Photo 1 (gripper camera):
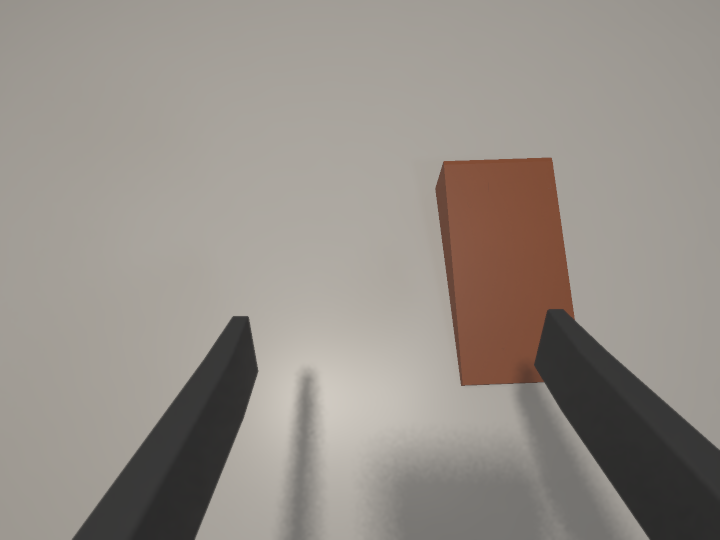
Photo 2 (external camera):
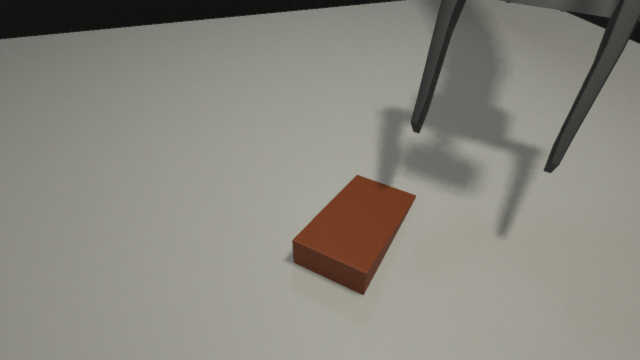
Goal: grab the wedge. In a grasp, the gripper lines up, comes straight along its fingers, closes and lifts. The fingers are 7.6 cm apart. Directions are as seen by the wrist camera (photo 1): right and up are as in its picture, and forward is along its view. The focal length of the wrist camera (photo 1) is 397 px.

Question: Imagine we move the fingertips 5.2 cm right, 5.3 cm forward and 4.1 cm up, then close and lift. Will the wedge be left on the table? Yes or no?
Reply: Yes

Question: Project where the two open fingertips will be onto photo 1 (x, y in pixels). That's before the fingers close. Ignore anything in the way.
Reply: [419, 216] and [609, 212]

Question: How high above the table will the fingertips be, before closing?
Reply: 2.9 cm

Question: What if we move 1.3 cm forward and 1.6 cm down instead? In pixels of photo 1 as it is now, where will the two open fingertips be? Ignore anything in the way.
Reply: [265, 391] and [521, 386]

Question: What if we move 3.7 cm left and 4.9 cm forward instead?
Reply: [193, 321] and [389, 316]

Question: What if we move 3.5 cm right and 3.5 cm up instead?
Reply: [387, 214] and [673, 208]

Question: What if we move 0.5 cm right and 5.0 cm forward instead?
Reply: [301, 321] and [495, 316]

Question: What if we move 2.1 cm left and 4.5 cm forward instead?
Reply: [230, 322] and [430, 318]
